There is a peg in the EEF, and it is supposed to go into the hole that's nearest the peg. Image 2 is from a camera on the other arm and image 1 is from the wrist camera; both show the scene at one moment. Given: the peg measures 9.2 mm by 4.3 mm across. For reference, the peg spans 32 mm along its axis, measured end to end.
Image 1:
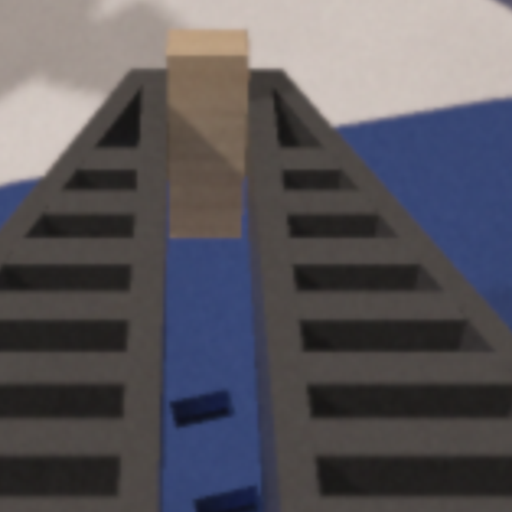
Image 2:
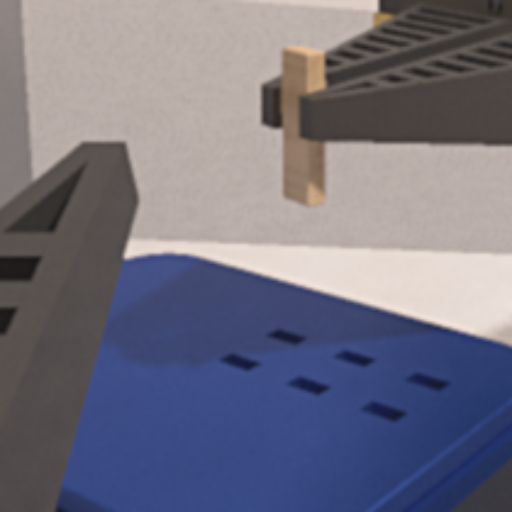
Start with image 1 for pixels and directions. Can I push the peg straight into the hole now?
Not yet. Turn the peg 13° counterclockwise, as seen from its upper end. Then guide it straight in.
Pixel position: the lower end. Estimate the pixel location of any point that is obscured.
x=205, y=227
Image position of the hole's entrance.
x=202, y=408
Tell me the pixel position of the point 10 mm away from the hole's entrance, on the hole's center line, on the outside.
x=203, y=370
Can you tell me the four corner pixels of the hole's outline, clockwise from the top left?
x=169, y=401, x=228, y=388, x=236, y=415, x=175, y=428
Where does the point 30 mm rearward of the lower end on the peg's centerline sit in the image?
x=207, y=55
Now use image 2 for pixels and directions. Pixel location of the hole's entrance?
x=308, y=385
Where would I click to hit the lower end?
x=304, y=201
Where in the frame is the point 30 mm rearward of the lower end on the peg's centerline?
x=303, y=60
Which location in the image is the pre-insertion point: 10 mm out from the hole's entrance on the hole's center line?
x=307, y=342
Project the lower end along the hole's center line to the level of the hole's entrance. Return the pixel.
x=308, y=385
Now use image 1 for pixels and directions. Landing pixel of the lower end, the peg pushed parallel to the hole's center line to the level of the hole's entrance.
x=202, y=408
